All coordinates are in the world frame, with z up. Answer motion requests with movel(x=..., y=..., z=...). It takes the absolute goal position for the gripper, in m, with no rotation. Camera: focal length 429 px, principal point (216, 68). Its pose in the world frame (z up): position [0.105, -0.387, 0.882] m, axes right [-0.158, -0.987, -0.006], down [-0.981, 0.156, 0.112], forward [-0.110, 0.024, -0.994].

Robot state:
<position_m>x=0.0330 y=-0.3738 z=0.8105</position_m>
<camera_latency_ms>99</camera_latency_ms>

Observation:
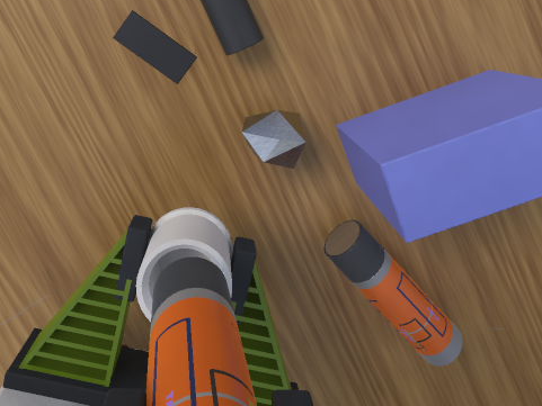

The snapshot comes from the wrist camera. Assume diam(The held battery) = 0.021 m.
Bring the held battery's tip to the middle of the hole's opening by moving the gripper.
movel(x=0.0278, y=-0.3701, z=0.7994)
